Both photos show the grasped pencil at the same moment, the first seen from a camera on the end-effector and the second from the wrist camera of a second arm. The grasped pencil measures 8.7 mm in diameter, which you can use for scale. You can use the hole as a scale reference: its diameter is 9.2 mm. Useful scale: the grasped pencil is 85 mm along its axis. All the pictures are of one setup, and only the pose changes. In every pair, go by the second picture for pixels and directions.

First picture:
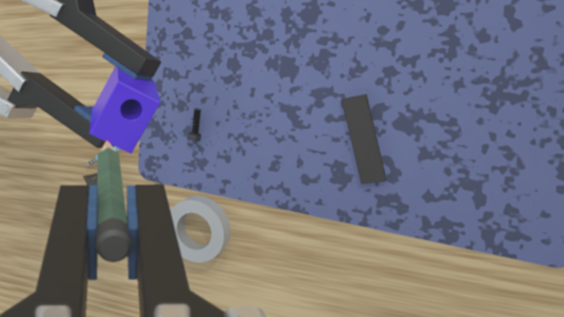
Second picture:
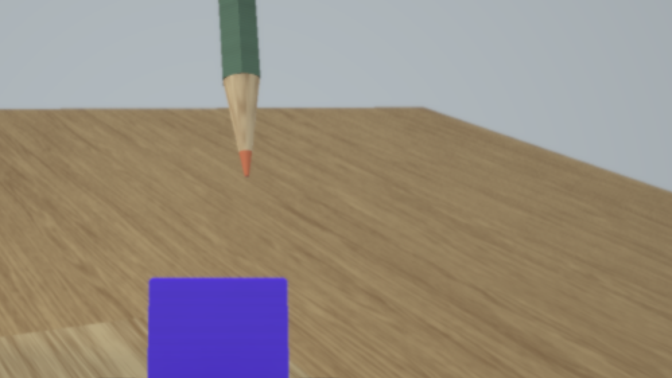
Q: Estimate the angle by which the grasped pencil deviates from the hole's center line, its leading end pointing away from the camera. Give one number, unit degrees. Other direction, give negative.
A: 0

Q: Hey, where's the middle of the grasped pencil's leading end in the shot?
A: (246, 176)

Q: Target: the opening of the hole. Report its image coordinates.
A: (195, 286)

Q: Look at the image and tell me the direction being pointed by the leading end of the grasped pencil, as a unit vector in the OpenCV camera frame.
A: [0.05, 0.98, -0.20]

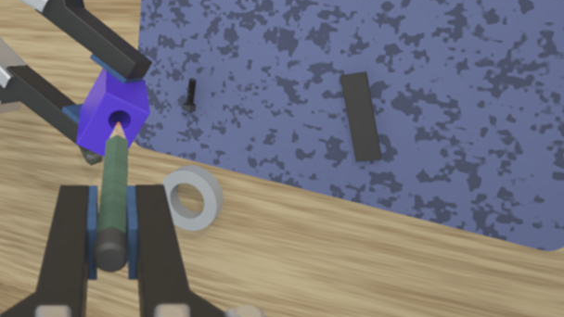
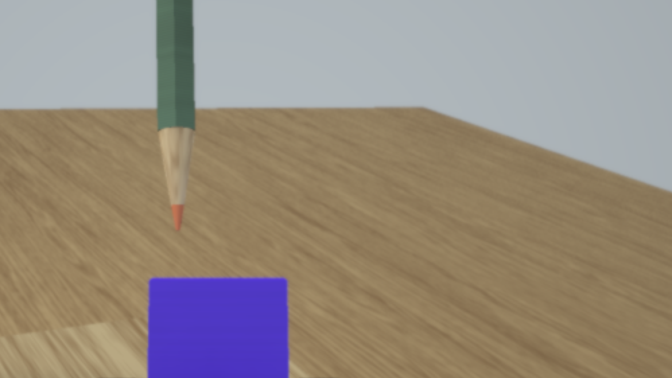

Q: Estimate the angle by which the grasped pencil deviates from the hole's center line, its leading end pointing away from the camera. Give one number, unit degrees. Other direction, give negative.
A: 3

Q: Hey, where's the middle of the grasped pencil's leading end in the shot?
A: (178, 230)

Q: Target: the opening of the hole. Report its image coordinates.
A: (195, 286)

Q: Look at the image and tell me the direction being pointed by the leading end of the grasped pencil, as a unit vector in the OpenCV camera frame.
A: [0.02, 0.99, -0.15]

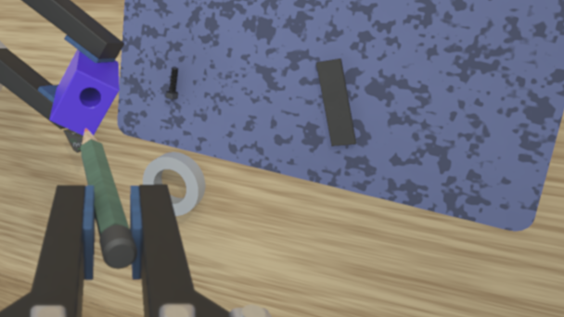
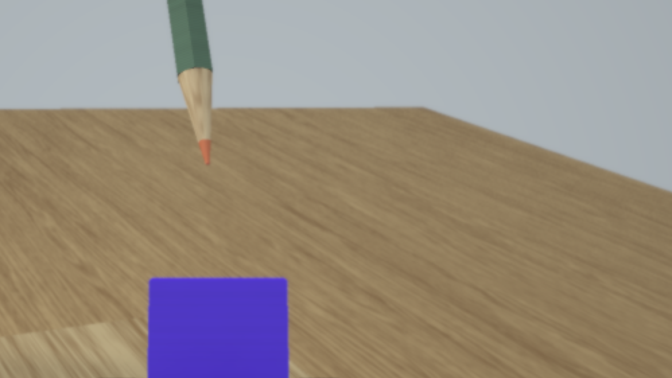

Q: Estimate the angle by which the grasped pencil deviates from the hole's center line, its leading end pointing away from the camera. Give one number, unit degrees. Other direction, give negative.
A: -5

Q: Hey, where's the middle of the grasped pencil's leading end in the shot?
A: (207, 164)

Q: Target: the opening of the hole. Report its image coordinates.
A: (195, 286)

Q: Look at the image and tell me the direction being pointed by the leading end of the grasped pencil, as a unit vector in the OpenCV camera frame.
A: [0.14, 0.95, -0.28]

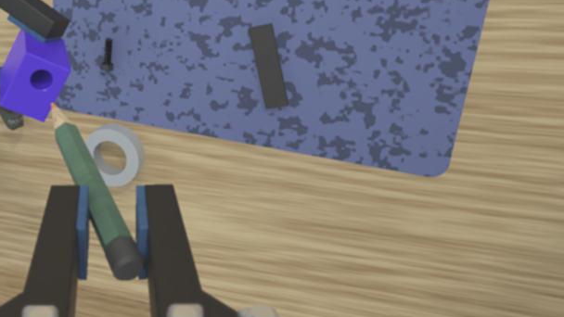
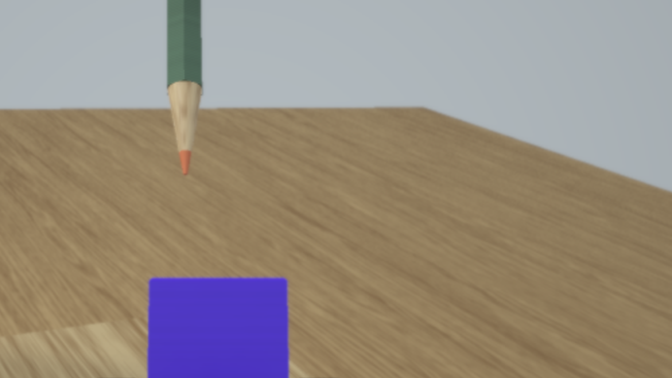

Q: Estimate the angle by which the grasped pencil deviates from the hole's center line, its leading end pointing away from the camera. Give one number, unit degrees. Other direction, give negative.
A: -10

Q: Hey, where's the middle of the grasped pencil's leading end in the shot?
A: (185, 174)

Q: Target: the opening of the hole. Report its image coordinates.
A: (195, 286)

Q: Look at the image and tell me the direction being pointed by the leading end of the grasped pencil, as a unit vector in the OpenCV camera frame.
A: [0.02, 0.93, -0.36]

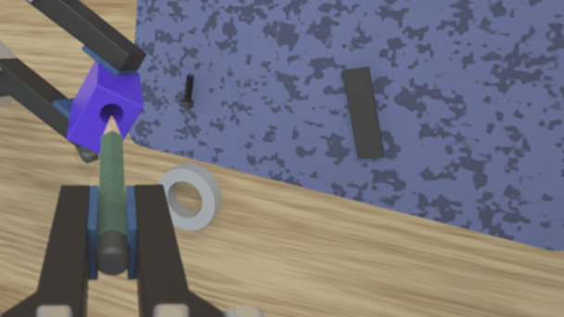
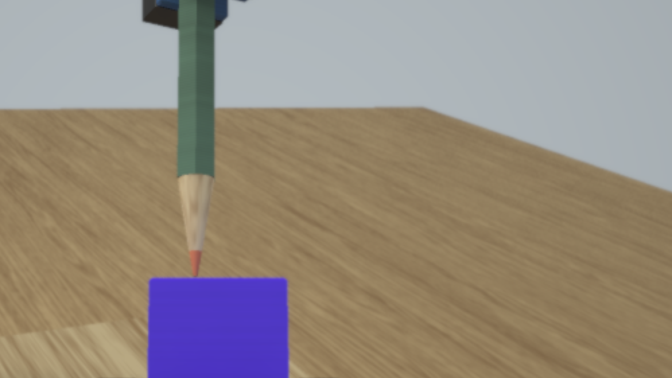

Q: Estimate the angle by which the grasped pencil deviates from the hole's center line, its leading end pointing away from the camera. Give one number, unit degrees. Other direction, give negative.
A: 0

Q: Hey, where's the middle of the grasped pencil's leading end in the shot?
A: (195, 276)

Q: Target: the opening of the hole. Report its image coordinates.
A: (195, 286)

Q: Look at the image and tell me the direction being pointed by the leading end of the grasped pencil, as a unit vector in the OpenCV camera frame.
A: [0.00, 0.98, -0.20]
